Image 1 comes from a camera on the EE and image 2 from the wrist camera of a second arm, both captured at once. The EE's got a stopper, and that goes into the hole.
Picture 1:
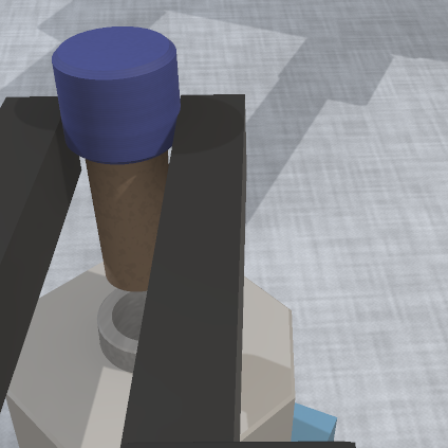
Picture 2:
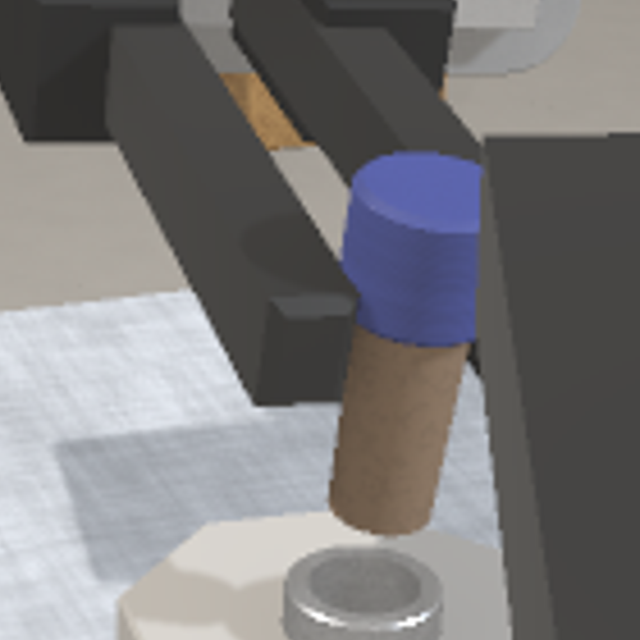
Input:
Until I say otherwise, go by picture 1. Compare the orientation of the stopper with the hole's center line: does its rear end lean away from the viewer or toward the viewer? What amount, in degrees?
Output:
Away, 6 deg

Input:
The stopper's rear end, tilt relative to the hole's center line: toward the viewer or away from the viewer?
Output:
Away

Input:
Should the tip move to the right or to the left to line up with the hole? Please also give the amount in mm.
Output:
Right, 0.9 mm

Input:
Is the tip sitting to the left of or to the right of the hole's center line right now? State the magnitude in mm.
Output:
Left, 0.9 mm
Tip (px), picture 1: (140, 269)
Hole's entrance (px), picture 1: (149, 313)
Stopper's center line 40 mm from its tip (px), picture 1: (116, 67)
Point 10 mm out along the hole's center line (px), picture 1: (146, 276)
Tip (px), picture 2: (379, 506)
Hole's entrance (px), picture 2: (364, 584)
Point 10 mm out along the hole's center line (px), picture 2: (370, 514)
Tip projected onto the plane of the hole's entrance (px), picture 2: (372, 584)
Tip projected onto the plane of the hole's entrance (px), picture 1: (144, 312)
